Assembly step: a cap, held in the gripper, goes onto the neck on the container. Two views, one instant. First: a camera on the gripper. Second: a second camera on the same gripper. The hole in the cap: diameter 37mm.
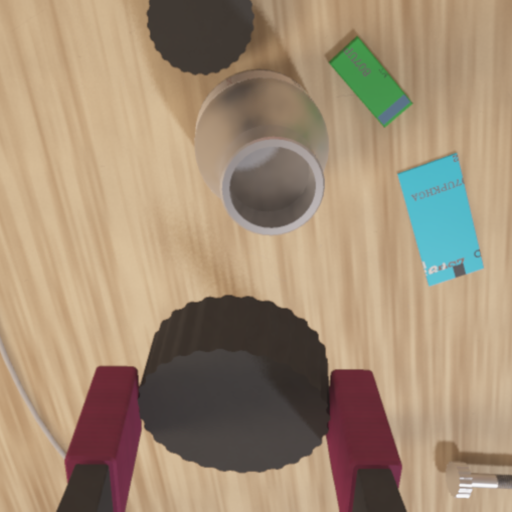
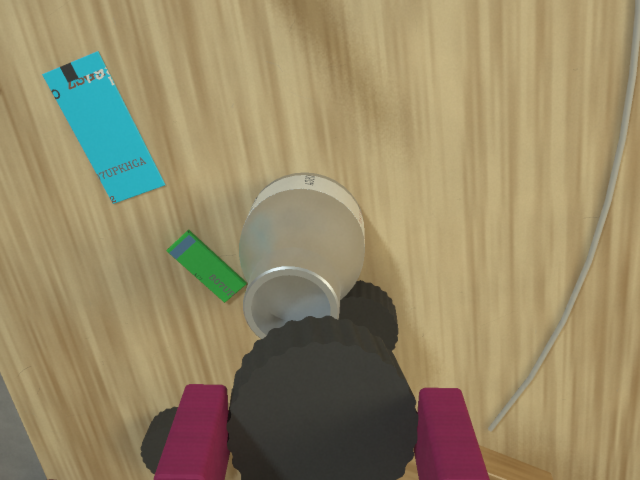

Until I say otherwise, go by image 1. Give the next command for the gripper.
Tilt the cap's back end 9° to the right and 11° nearer to the camera, pivoting on its leading end. Move the cap 16.7 mm to the right and 16.0 mm nearer to the camera. Then guide it straight on.
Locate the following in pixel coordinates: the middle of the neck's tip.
[272, 188]
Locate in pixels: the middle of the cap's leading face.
[238, 360]
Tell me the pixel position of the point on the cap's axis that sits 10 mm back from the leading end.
[234, 394]
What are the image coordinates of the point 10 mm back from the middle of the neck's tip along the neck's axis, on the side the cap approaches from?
[275, 199]
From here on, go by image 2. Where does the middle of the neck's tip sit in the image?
[290, 310]
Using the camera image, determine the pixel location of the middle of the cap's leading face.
[318, 397]
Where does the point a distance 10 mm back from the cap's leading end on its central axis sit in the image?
[321, 418]
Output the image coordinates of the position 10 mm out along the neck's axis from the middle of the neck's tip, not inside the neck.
[287, 325]
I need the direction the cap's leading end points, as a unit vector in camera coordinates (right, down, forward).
[-0.08, -0.22, 0.97]
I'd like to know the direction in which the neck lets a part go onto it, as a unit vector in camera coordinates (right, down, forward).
[0.05, -0.42, 0.91]
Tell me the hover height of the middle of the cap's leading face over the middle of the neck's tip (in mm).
69.6
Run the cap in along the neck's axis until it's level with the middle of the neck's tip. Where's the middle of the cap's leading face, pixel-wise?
[329, 266]
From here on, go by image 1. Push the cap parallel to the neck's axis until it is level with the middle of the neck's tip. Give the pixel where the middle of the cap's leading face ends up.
[230, 238]
